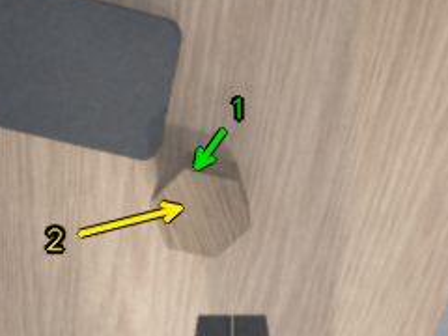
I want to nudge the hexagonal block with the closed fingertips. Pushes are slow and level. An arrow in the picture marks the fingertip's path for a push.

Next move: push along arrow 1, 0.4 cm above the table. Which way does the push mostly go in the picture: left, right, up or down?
down

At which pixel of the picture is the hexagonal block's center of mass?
(201, 204)

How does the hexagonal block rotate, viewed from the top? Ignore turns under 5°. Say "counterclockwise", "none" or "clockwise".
counterclockwise
